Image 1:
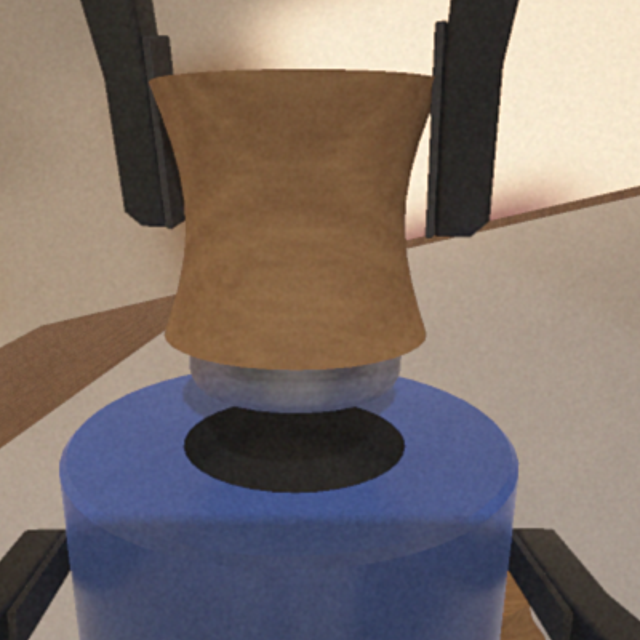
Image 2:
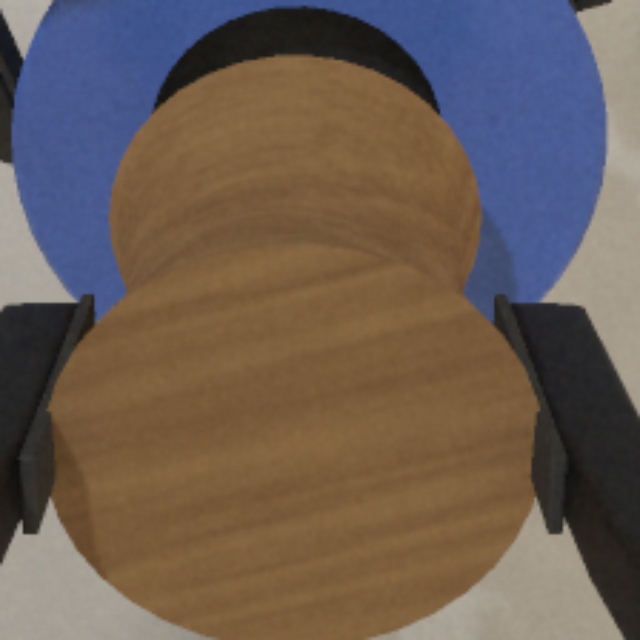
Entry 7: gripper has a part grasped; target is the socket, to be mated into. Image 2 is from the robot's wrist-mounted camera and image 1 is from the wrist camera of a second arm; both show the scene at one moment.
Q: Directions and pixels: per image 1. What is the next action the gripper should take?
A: It's lined up and straight, so guide it straight in.
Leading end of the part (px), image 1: [295, 375]
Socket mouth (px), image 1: [294, 438]
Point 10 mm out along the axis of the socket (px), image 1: [294, 369]
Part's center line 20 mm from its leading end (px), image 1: [295, 222]
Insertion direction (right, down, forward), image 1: [0.00, 0.95, 0.31]
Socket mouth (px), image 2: [296, 143]
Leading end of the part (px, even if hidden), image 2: [295, 190]
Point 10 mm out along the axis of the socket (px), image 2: [296, 192]
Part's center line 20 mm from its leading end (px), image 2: [294, 317]
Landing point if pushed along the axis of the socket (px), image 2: [295, 145]
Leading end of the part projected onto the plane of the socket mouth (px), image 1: [295, 437]
